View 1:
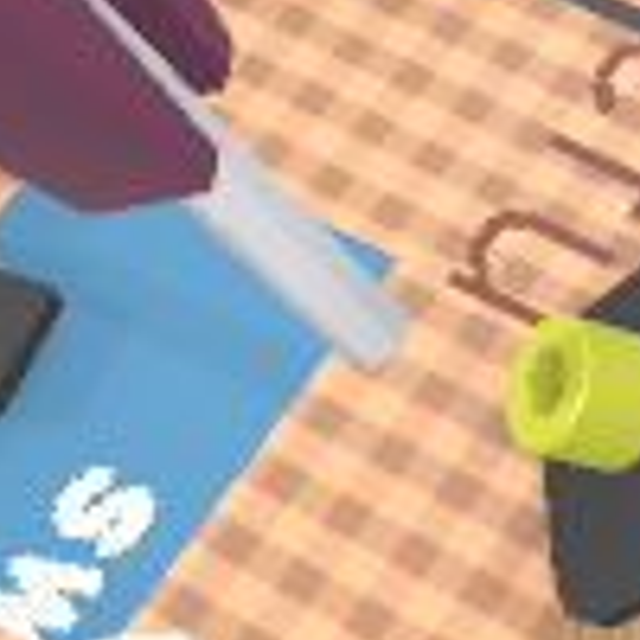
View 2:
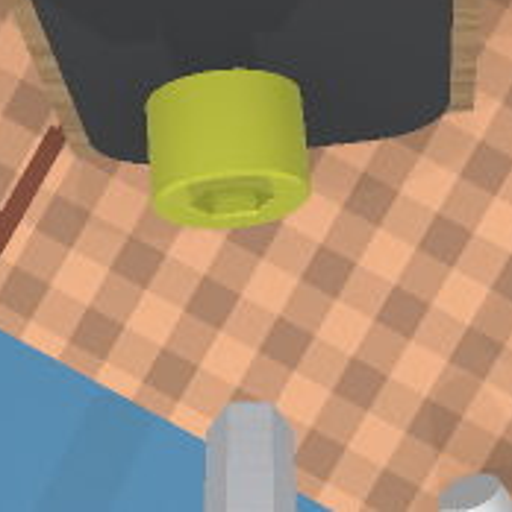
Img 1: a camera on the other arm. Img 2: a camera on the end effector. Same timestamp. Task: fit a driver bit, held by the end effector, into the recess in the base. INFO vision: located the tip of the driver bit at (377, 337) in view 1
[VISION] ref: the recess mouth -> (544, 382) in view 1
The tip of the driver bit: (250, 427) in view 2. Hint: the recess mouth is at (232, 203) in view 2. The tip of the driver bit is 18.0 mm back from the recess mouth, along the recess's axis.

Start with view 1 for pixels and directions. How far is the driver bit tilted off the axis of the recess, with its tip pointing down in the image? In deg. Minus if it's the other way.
19
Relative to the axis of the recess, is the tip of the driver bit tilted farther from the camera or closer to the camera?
Farther
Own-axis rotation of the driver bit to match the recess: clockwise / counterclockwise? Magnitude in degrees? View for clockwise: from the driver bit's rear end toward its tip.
6 degrees counterclockwise
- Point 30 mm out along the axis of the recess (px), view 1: (253, 307)
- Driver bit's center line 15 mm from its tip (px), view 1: (293, 254)
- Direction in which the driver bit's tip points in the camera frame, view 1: [0.35, 0.46, 0.82]
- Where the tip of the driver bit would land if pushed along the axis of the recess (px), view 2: (230, 202)
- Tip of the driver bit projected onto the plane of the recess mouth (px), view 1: (545, 380)
